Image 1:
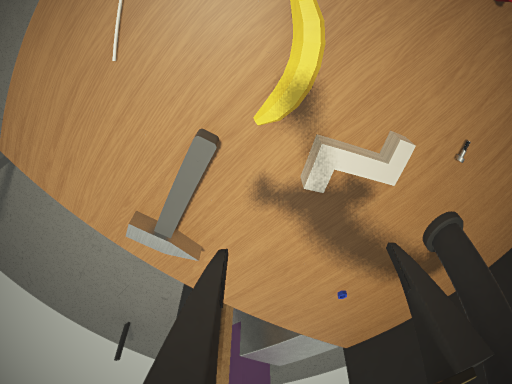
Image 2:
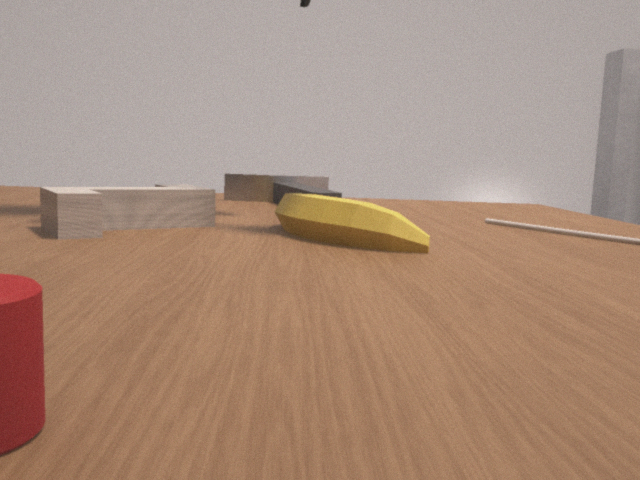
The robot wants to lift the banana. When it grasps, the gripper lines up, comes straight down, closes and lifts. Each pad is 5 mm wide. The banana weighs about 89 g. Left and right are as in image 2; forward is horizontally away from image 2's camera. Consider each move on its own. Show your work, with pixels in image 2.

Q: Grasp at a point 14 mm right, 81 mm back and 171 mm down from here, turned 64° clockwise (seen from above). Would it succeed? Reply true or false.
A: Open fingertips: (195, 220) and (330, 230)
Their height above the table: 8 mm
Way in: a finger hits the banana at (333, 200).
Answer: false

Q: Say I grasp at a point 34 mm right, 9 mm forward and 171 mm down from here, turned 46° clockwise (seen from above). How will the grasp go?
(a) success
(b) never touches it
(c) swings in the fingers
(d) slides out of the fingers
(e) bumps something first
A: Open fingertips: (235, 211) and (355, 215)
Their height above the table: 9 mm
Way in: clear.
The fingers overlap it by 6 mm from their tips.
They meet a corner or a slope.
That's too steep for friction to hold.
Answer: d

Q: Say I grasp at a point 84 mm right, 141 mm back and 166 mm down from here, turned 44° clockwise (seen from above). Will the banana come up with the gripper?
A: Open fingertips: (286, 231) and (453, 235)
Their height above the table: 13 mm
Way in: clear.
Between the pads: nothing. They close 13 mm to the side of it.
Answer: No

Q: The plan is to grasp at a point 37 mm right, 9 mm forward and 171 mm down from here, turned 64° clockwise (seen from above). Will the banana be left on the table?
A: Open fingertips: (243, 210) and (357, 218)
Their height above the table: 8 mm
Way in: clear.
The fingers overlap it by 6 mm from their tips.
They meet a corner or a slope.
That's too steep for friction to hold.
Answer: Yes

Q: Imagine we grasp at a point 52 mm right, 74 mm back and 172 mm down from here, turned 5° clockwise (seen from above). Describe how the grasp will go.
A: Open fingertips: (259, 231) and (365, 223)
Their height above the table: 8 mm
Way in: clear.
The fingers overlap it by 21 mm from their tips.
Width at the pads: 33 mm
Once gripped, the pads press on it about 10° from head-on.
Weight: about 89 g
Center of mass: (325, 218), 4 mm horizontally from the middle of where it's gripped
The pads can hold that.
Answer: It's held firmly, and lifts cleanly.
